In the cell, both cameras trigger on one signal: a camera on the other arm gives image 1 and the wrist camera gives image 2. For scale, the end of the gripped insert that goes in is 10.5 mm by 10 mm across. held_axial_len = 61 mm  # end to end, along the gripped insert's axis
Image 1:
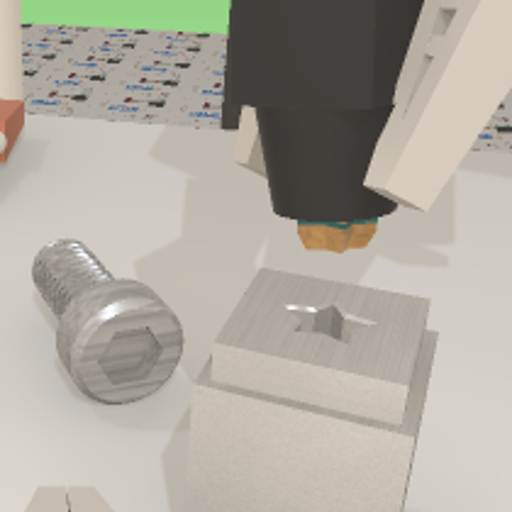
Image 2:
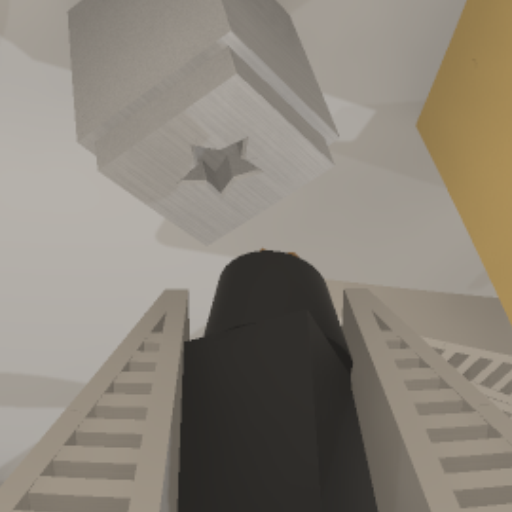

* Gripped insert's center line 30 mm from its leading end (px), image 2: (280, 438)

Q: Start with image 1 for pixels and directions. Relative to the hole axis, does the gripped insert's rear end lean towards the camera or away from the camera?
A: Away
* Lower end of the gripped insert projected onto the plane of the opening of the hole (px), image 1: (319, 344)
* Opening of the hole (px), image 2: (220, 168)
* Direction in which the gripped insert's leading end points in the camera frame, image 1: [0.05, 0.97, 0.25]
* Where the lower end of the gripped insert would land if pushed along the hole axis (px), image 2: (251, 189)

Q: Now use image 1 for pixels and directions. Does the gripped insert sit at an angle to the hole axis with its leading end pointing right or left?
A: Right

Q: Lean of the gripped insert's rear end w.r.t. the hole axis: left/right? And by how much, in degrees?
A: Left, 5.4°
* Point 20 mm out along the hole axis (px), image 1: (343, 196)
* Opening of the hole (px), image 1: (326, 319)

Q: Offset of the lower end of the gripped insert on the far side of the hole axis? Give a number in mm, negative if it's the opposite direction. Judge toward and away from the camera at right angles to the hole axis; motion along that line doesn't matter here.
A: -8

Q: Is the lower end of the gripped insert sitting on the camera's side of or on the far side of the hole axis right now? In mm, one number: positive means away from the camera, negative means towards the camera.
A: -8
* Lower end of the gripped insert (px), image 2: (272, 264)
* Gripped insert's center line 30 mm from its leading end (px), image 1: (341, 21)
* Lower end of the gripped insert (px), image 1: (333, 246)

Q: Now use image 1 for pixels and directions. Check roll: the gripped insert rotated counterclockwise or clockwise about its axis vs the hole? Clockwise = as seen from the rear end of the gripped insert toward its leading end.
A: Clockwise
